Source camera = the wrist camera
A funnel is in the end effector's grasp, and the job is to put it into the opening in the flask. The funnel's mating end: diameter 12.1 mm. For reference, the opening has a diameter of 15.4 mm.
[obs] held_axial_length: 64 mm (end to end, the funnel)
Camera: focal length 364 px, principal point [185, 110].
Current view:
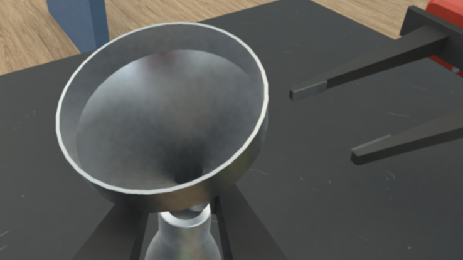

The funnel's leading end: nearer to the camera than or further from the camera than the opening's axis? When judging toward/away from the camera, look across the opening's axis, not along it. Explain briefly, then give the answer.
Lower end at [197, 198], opening at [185, 202]
Gap along the axis ≈ 6.0 mm
Pushed straight in, it lands at [196, 208]
Its miss has a component of 4.8 px nearer to the camera
Scale that way ≈ 2.14 px/mm
Offset = 4.8 / 2.14 = 2.2 mm
Final answer: nearer

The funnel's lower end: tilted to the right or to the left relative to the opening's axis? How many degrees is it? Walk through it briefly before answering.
Lower end at [197, 198]
50 mm back along its center line: [170, 125]
If it were straight, that would be at [204, 93]
The difference has a component of 31.8 px to the left
At about 3.56 px/mm, that's 31.8 / 3.56 = 8.9 mm
Its tail end leans asin(8.9 / 50) = 10° that way, so its lower end points to the right
Final answer: 10° right

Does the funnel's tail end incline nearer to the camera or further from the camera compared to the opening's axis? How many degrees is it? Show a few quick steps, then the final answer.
If it were straight, the funnel would be seen about 37° from end-on
It's seen about 24° from end-on
Its tail end leans 37 - 24 = 13° nearer to the camera, so its lower end points further from the camera
Final answer: 13° nearer

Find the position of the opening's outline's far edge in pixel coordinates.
[186, 187]

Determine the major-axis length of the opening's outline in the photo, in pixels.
39

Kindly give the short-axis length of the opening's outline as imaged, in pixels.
32

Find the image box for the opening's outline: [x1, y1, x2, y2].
[165, 187, 204, 219]

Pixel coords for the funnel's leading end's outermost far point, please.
[197, 187]

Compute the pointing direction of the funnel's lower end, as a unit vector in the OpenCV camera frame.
[0.17, 0.59, 0.79]

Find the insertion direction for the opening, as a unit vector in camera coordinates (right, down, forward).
[-0.02, 0.77, 0.64]

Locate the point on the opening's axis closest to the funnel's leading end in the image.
[185, 193]
